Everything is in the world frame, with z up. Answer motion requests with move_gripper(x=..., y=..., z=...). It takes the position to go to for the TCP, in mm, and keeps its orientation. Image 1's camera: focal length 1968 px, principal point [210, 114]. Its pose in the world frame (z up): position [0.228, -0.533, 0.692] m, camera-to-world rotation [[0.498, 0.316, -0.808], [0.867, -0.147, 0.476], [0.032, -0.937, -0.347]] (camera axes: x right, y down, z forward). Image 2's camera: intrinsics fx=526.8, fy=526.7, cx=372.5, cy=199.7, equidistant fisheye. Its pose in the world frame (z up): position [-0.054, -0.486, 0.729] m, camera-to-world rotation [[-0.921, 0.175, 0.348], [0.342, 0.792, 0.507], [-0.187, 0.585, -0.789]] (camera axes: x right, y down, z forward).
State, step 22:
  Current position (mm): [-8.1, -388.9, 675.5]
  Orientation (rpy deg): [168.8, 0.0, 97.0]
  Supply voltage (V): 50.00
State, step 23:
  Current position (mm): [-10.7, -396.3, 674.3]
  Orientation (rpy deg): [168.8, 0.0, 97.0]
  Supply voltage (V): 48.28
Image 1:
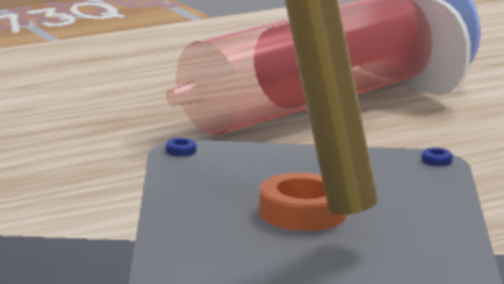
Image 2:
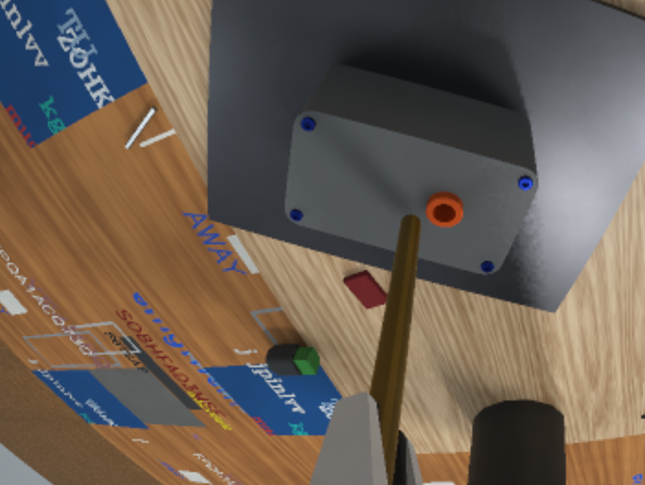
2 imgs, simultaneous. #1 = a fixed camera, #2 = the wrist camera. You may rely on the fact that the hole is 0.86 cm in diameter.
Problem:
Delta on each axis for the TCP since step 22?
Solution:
[-2.6, -7.4, -1.2]
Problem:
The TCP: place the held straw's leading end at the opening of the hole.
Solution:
move_gripper(x=-23.6, y=-396.8, z=672.1)
